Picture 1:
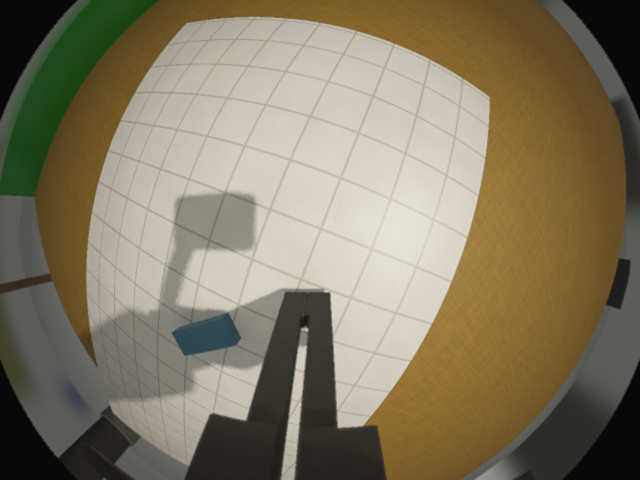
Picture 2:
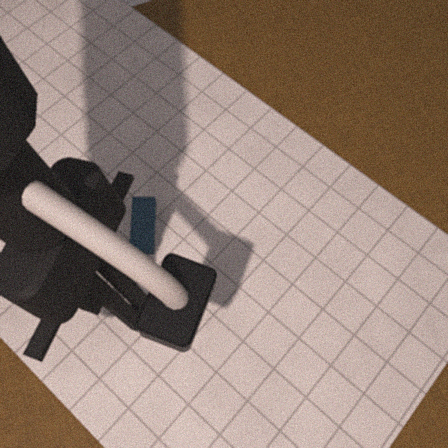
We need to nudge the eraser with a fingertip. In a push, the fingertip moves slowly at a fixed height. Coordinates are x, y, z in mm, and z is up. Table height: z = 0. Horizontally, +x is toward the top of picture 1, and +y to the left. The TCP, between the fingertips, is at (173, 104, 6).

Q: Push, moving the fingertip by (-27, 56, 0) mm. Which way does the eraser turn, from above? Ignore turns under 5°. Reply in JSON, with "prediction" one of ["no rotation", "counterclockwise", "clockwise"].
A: {"prediction": "no rotation"}
